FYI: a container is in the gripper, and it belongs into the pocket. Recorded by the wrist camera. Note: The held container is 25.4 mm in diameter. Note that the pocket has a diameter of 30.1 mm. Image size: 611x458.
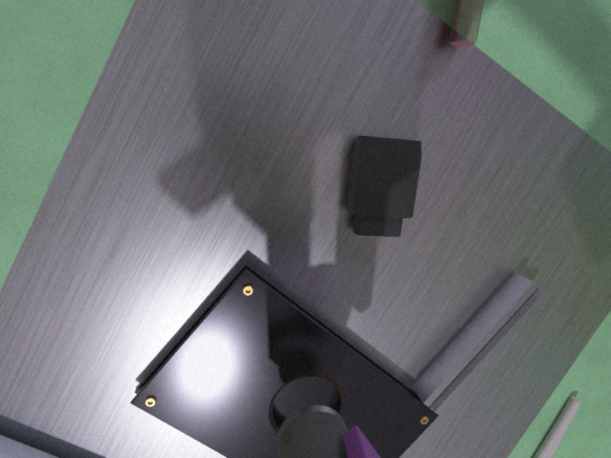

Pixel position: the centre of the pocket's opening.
[307, 409]

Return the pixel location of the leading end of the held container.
[310, 431]

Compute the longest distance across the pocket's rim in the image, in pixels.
71 px

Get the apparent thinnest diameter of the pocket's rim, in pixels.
59 px

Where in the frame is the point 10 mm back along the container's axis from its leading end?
[316, 452]

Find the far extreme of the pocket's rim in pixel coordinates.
[315, 437]

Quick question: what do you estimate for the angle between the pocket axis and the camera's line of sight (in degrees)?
40°

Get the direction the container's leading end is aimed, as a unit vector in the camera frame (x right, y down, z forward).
[-0.18, -0.22, 0.96]

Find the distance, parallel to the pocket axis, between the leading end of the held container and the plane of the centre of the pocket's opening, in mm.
20 mm

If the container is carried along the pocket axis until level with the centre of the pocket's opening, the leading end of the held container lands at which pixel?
[301, 396]

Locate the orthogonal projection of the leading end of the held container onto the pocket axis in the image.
[317, 445]

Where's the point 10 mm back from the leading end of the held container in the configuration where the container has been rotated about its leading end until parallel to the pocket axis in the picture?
[316, 453]

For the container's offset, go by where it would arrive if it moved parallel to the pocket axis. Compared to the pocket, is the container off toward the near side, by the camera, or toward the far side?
Toward the near side, 7 mm.

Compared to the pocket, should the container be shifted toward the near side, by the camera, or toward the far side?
Toward the far side, 7 mm.

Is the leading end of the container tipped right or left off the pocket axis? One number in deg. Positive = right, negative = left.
-1

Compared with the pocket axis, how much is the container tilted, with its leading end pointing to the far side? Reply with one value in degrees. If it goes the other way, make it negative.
0
